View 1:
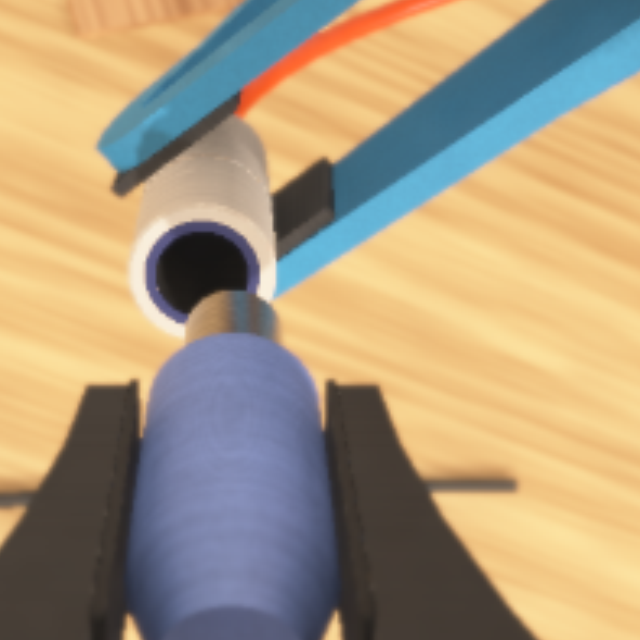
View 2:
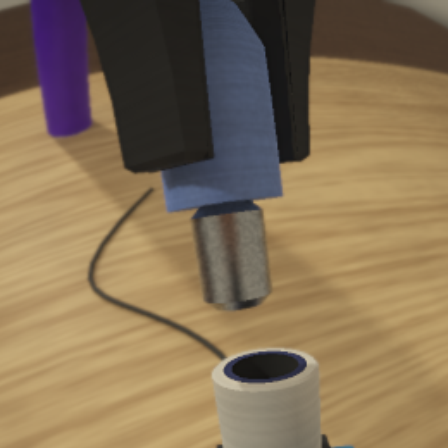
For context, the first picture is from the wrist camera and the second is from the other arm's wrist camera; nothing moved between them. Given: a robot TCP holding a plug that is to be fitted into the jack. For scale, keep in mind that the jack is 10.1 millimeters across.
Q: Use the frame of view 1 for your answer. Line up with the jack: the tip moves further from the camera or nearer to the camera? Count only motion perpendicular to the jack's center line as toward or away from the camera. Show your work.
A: View 1: tip at (234,326), jack at (202,274)
View 2: tip at (238,304), jack at (264,365)
Let g be the gap along the axis, d the offset away from view 1's camera, and s the offset to the right in view 1
s ≈ 3.4 mm
In view 1 it looks 4.8 mm out along the axis: 0.43 g + 0.9 d - 0.03 s = 4.8
In view 2 it looks 8.7 mm out along the axis: 0.93 g + 0.25 d - 0.28 s = 8.7
Solving: g = 10.2 mm, d = 0.6 mm
Final answer: nearer
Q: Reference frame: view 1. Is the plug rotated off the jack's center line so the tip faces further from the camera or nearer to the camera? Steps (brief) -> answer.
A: If it were straight, the plug would be seen about 28° from end-on
It's seen about 30° from end-on
Its back end leans 30 - 28 = 2° further from the camera, so its tip points nearer to the camera
Final answer: nearer
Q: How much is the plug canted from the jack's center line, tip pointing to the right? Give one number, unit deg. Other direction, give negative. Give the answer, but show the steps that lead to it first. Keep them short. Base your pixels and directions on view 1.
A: Tip at (234,326)
30 mm back along its center line: (232,537)
If it were straight, that would be at (234,521)
The difference has a component of 1.8 px to the left
At about 13.55 px/mm, that's 1.8 / 13.55 = 0.1 mm
Its back end leans asin(0.1 / 30) = 0° that way
Final answer: 0
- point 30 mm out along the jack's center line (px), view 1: (192,433)
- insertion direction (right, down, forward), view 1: [0.00, -0.25, 0.97]
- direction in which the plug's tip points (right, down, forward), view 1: [0.01, -0.30, 0.96]
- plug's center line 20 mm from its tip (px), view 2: (219,159)
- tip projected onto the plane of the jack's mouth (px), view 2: (246,373)
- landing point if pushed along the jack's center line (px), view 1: (234,281)
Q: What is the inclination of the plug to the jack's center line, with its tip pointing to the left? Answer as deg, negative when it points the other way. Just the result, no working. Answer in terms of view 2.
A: -2
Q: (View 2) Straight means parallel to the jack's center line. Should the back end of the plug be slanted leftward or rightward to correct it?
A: It should be slanted rightward.
